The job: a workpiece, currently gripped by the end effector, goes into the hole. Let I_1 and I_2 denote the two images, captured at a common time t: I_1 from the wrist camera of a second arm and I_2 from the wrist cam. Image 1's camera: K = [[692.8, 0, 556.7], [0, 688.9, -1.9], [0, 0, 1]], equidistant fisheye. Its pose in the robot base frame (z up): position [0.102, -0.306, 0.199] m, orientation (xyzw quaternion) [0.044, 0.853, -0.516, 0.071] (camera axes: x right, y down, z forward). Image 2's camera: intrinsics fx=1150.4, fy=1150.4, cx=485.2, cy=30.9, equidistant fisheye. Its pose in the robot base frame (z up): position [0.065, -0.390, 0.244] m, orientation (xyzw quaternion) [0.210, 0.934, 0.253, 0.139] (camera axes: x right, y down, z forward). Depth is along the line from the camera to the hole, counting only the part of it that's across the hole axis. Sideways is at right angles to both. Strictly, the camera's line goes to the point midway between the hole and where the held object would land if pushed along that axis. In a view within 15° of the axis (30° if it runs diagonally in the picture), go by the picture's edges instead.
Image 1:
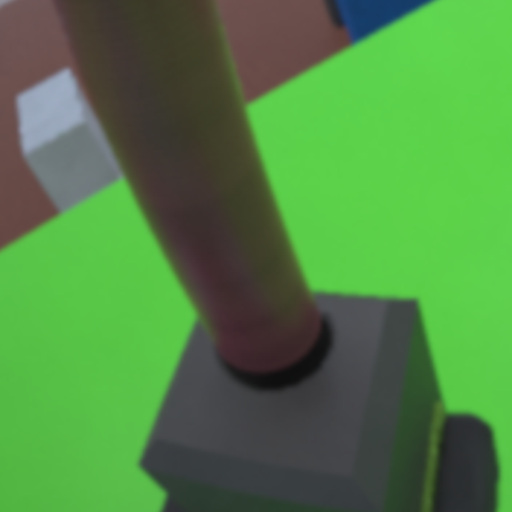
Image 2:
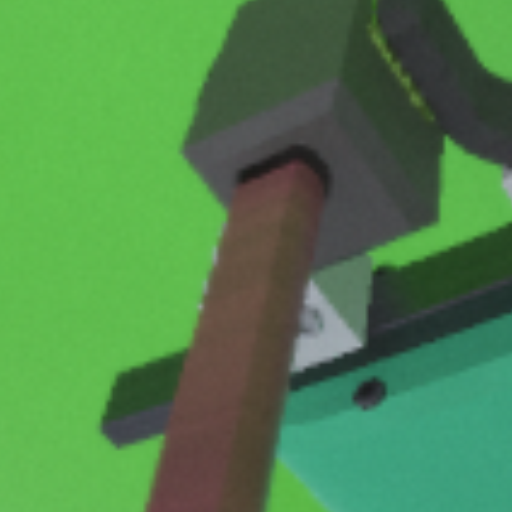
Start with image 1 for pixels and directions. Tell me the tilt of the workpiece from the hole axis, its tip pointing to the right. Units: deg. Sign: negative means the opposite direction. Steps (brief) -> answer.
Tip at (265, 324)
30 mm back along its center line: (138, 10)
If it were straight, that would be at (142, 8)
The difference has a component of 4.8 px to the left
At about 16.28 px/mm, that's 4.8 / 16.28 = 0.3 mm
Its back end leans asin(0.3 / 30) = 1° that way, so its tip points to the right
=> +1
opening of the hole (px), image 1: (273, 338)
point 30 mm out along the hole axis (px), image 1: (153, 40)
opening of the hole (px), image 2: (283, 181)
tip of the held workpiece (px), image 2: (280, 193)
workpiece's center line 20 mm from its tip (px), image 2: (248, 322)
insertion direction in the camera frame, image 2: [0.00, -0.47, 0.88]
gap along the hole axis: 2.2 mm
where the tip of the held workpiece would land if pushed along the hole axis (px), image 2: (283, 181)
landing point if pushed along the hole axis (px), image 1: (273, 338)
